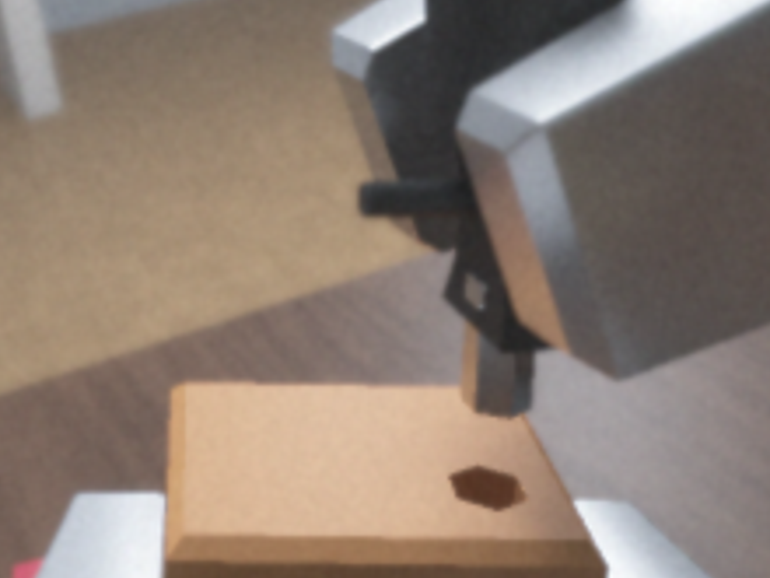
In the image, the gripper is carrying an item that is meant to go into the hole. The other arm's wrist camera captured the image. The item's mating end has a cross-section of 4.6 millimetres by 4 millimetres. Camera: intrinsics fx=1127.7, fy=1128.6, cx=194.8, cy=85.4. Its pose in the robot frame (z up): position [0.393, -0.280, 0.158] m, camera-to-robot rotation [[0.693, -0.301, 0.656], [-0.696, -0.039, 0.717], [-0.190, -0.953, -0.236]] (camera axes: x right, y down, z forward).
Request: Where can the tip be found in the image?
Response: (495, 404)
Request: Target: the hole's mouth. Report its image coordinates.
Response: (487, 487)
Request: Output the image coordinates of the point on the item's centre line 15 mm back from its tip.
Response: (509, 182)
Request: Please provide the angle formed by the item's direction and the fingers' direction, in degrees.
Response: 66
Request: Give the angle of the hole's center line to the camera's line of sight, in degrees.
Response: 58
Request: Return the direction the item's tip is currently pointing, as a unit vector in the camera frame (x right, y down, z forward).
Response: [-0.02, 0.99, 0.17]
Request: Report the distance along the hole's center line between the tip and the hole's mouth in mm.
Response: 6.8 mm
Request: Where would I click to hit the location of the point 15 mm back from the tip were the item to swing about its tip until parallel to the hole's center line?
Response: (514, 187)
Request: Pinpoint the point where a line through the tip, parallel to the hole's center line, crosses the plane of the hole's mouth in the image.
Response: (487, 497)
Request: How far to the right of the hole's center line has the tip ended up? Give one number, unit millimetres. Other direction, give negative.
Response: 0.1
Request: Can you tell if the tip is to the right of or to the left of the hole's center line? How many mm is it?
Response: 0.1 mm right
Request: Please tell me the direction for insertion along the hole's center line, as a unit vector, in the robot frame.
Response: [-0.15, 0.14, -0.98]
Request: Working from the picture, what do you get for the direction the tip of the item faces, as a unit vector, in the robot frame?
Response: [-0.20, 0.09, -0.98]
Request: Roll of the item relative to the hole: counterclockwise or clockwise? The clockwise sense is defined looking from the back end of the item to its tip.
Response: counterclockwise
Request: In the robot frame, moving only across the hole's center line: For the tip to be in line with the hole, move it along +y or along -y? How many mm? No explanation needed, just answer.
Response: 0.6 mm +y
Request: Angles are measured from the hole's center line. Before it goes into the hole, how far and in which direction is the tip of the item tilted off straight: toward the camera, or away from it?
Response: 3° toward the camera
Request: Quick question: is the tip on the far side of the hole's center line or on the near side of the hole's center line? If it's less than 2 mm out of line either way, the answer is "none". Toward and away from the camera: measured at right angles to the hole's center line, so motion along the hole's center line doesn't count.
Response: none
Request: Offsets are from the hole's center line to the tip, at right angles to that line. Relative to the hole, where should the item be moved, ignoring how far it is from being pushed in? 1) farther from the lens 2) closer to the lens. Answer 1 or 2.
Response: 1
